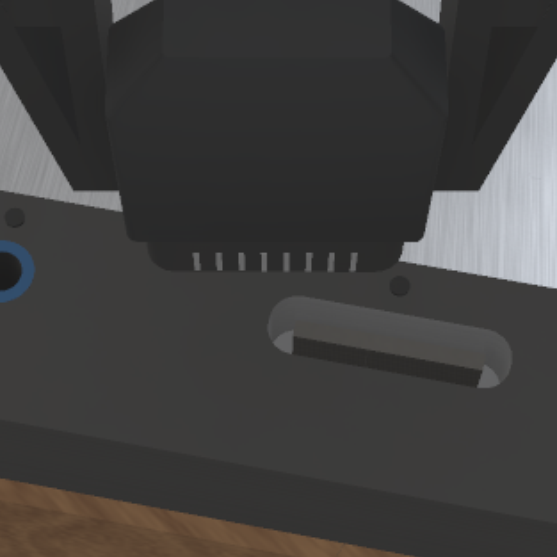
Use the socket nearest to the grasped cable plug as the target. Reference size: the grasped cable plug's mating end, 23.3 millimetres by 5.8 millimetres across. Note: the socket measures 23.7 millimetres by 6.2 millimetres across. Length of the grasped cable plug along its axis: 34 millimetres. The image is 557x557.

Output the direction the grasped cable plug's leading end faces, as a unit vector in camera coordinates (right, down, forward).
[0.00, 0.36, 0.93]
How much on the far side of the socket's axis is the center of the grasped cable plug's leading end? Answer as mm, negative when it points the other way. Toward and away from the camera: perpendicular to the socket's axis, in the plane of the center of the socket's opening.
4
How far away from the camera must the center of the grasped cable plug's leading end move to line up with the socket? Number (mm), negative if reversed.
-4
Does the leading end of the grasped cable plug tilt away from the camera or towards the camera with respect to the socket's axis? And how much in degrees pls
towards, 1°
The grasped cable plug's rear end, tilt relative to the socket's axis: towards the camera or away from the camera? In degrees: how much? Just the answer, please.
away, 1°
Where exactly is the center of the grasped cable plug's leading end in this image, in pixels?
(275, 244)
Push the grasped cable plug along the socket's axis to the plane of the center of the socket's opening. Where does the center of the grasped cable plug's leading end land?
(275, 292)
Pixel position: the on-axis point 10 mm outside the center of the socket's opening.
(396, 298)
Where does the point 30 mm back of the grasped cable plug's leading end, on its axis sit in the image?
(276, 56)
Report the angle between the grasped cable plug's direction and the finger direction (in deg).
15°
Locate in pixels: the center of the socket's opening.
(389, 341)
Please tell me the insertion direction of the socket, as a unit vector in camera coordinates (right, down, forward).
[0.00, 0.35, 0.94]
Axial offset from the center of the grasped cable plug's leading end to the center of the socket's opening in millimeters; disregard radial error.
11 mm
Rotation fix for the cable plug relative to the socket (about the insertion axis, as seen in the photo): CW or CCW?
CW
